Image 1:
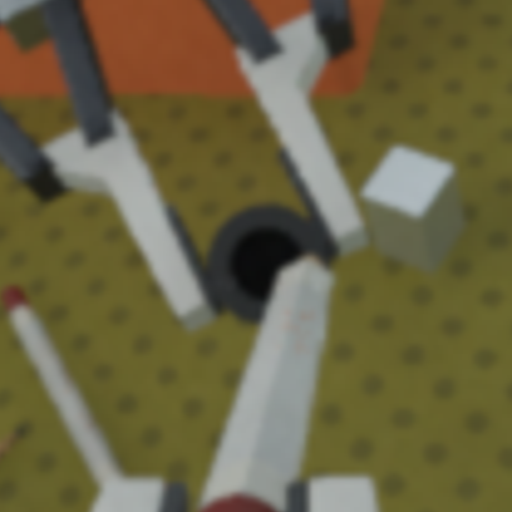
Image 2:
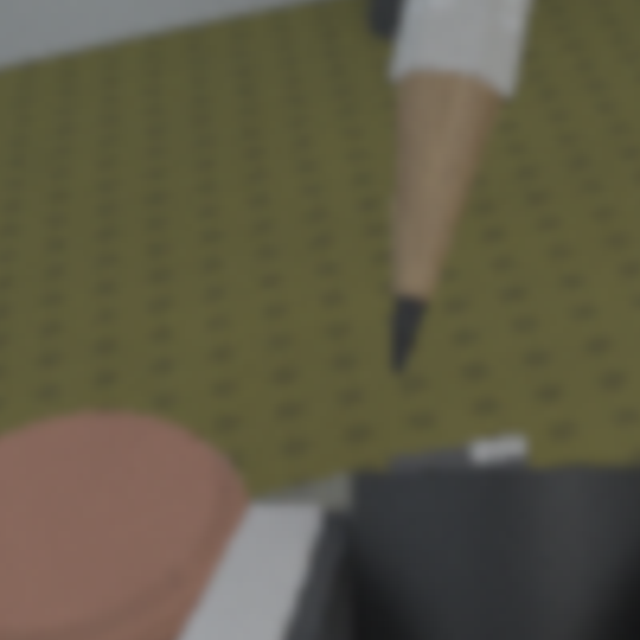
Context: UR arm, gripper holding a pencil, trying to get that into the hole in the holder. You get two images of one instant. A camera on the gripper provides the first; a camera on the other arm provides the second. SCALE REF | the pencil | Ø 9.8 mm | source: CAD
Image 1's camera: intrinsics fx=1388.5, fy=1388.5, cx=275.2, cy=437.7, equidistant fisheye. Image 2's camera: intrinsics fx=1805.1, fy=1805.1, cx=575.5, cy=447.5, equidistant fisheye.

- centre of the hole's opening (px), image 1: [267, 264]
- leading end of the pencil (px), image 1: [313, 257]
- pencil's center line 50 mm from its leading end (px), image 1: [295, 327]
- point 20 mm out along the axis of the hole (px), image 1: [267, 264]
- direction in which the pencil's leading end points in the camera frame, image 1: [0.08, -0.34, 0.94]
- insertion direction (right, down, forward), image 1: [-0.01, -0.13, 0.99]
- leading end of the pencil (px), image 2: [397, 372]
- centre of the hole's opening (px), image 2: [504, 467]
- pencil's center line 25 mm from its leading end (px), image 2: [453, 72]
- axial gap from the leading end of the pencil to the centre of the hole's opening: 7.5 mm
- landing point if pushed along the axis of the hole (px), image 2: [399, 469]
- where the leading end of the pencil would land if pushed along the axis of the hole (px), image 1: [312, 257]
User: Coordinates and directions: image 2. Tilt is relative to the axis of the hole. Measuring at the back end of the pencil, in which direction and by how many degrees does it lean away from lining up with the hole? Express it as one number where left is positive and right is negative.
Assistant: -11°
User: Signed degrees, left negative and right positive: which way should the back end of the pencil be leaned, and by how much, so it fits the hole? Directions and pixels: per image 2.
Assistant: -11°
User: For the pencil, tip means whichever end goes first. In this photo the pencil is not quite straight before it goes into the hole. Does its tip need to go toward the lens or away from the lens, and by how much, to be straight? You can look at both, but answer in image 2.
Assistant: Away from the lens, 8°
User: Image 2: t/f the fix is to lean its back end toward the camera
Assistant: true
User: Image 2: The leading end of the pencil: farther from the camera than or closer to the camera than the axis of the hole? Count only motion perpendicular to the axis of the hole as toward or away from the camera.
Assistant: farther
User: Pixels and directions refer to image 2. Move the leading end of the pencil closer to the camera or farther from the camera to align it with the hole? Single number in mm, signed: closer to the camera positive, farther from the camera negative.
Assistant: 3.4
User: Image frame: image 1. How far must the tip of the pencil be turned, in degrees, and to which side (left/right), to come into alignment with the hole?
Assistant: 5 degrees, left
